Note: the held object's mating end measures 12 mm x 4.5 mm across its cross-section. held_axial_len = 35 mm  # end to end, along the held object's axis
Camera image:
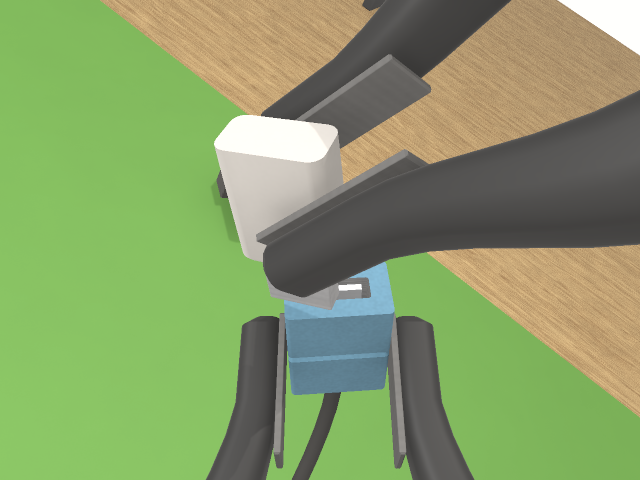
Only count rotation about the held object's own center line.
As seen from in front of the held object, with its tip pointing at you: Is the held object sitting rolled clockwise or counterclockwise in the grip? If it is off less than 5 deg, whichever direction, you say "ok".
Counterclockwise
